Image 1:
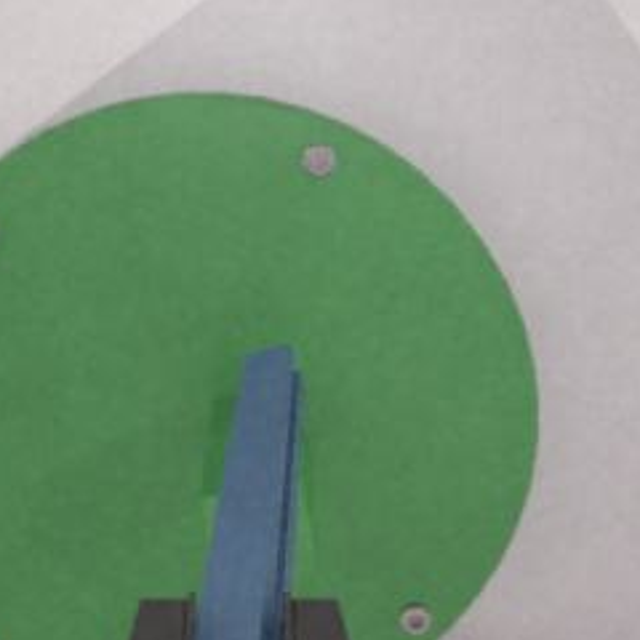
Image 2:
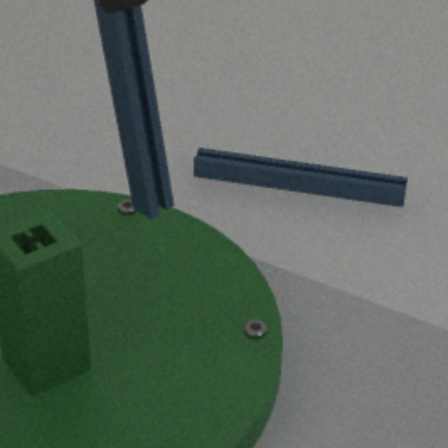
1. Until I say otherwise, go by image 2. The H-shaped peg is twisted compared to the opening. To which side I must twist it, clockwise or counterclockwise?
Clockwise
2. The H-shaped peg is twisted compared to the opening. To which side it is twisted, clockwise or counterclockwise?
Counterclockwise
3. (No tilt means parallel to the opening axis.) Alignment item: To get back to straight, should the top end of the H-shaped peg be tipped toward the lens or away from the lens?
The top end should be tipped 2° toward the lens.
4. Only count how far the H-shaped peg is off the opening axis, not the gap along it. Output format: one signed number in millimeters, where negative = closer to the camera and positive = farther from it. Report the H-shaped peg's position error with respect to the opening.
5.4
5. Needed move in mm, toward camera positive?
5.4 mm
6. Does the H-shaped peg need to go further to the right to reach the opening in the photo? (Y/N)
N
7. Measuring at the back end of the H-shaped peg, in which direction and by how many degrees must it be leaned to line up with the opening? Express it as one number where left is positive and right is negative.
-6°
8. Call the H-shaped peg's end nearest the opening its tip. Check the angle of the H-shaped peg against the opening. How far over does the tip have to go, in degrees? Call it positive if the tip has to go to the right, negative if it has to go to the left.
-6°
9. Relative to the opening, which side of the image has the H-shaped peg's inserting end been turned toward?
Right
